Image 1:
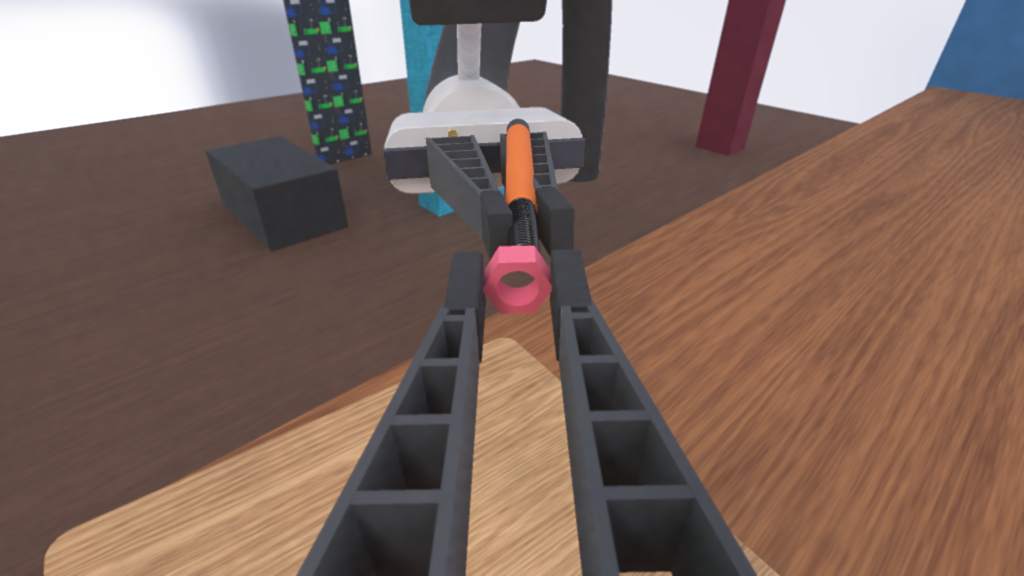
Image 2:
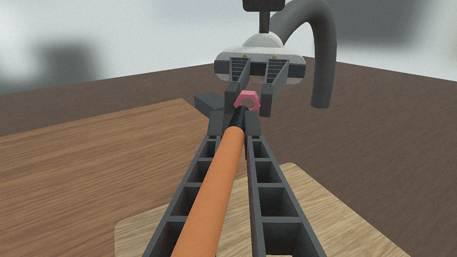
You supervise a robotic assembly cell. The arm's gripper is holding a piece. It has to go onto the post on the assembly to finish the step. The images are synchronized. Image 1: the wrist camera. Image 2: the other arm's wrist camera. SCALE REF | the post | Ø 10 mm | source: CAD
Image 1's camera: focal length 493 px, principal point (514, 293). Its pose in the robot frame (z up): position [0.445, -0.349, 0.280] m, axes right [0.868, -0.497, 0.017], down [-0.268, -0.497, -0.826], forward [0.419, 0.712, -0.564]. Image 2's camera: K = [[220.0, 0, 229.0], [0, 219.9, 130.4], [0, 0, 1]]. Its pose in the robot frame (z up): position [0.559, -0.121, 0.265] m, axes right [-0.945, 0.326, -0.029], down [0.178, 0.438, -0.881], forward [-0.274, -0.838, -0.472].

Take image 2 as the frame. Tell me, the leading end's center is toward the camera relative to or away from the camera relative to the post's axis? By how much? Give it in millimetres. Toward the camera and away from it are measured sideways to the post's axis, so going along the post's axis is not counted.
toward, 1.7 mm
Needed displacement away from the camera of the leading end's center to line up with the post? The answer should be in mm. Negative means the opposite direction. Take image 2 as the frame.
1.7
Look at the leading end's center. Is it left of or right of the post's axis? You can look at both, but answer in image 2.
right
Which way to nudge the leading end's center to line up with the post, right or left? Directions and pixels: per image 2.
left
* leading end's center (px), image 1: (517, 271)
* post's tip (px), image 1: (523, 258)
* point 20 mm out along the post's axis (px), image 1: (525, 299)
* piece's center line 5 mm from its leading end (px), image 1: (517, 281)
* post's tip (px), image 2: (242, 112)
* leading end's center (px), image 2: (246, 105)
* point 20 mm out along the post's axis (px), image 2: (245, 101)
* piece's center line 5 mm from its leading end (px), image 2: (247, 103)
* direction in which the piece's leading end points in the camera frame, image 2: [-0.18, 0.46, -0.87]
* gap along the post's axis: 8.7 mm
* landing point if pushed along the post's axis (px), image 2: (245, 110)
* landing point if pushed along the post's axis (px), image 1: (516, 254)
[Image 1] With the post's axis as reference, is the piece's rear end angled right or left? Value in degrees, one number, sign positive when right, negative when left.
0
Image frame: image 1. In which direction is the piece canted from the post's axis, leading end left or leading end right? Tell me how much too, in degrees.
0°
